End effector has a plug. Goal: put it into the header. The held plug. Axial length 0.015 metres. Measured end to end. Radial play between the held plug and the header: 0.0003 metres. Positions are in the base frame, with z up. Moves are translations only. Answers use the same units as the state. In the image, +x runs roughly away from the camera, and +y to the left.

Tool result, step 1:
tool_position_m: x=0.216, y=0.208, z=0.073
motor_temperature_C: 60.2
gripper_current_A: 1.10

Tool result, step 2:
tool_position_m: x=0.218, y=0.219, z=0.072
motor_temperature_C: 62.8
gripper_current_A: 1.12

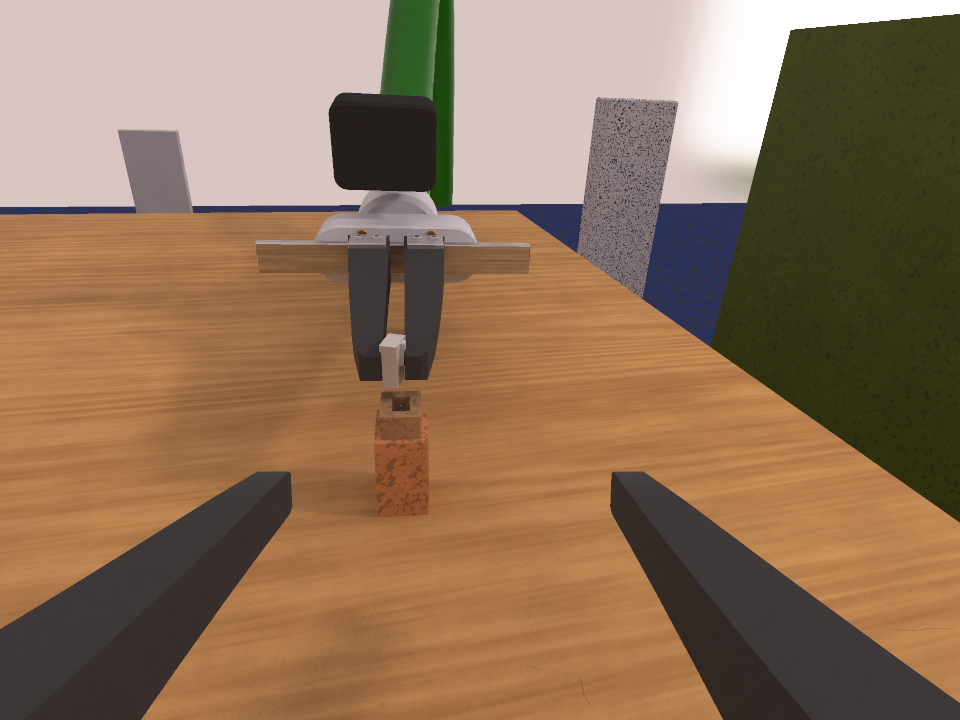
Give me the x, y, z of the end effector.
x=0.218, y=0.219, z=0.072

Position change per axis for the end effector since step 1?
x=0.002, y=0.011, z=-0.001

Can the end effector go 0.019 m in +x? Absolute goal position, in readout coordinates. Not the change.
x=0.237, y=0.219, z=0.072

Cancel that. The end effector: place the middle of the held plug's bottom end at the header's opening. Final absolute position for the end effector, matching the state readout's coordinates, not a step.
x=0.216, y=0.216, z=0.066
